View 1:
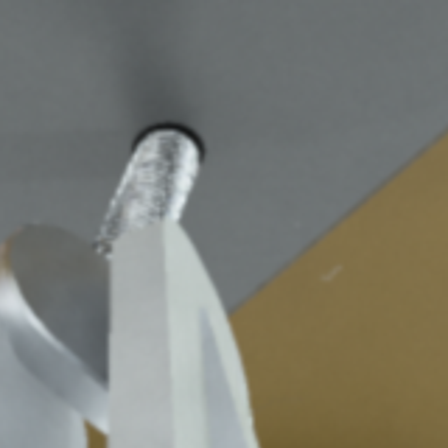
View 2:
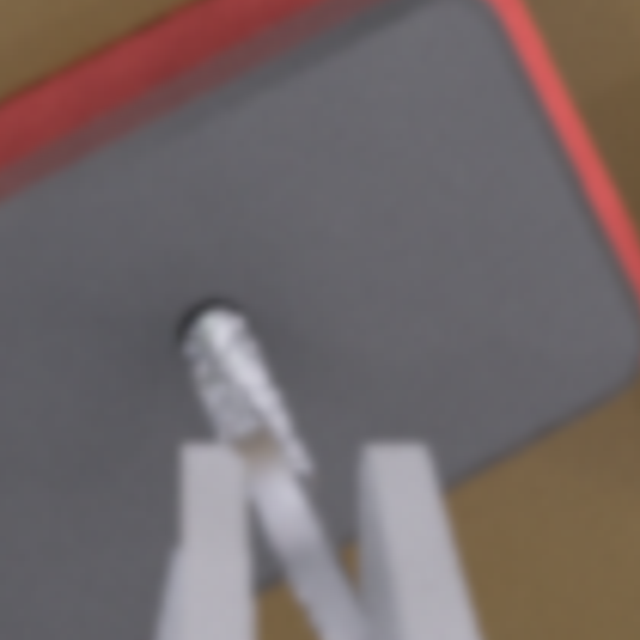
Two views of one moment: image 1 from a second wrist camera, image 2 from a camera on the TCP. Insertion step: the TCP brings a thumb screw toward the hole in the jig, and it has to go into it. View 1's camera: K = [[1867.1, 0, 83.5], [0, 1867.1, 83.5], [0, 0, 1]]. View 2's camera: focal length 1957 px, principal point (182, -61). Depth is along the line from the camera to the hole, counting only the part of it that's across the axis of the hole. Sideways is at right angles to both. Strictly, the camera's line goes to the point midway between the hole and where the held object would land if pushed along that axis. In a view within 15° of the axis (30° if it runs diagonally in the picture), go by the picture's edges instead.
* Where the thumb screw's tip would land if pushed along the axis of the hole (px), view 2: (213, 337)
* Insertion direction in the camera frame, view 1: [0.03, -0.61, 0.79]
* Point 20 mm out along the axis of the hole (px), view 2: (253, 417)
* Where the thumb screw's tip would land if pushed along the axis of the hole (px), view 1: (168, 150)
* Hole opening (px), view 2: (214, 337)
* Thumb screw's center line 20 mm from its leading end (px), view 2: (283, 497)
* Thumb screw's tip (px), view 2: (215, 340)
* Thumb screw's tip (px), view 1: (168, 157)
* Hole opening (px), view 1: (168, 151)

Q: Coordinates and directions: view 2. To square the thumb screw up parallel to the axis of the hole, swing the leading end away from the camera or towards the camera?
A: Away

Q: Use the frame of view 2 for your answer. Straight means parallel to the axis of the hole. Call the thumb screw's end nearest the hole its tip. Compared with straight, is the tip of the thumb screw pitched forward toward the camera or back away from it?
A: The tip is pitched forward toward the camera.
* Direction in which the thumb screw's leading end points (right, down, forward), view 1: [0.24, -0.42, 0.88]
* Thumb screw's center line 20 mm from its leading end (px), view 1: (111, 290)
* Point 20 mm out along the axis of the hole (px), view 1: (170, 335)
